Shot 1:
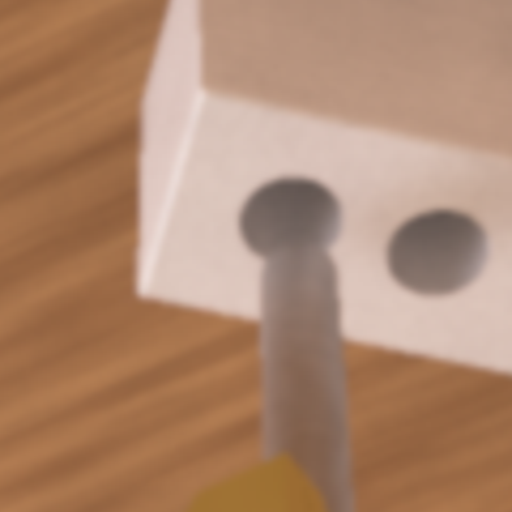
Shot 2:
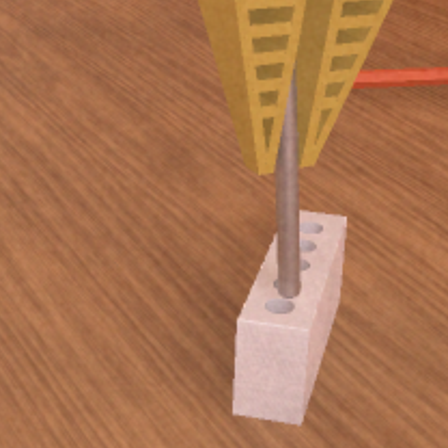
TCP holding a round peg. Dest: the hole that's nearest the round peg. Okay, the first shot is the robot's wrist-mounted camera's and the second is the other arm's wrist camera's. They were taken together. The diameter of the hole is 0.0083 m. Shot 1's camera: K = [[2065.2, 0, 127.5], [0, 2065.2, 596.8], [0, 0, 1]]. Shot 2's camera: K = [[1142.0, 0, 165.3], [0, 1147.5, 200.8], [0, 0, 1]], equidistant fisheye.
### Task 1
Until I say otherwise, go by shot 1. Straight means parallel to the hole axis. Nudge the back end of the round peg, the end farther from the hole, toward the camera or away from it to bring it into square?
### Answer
Away from it
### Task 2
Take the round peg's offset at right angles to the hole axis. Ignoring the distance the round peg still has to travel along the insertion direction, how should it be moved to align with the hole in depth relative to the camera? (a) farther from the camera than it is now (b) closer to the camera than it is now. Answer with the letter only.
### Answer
b
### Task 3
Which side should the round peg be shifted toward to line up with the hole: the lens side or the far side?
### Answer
the lens side
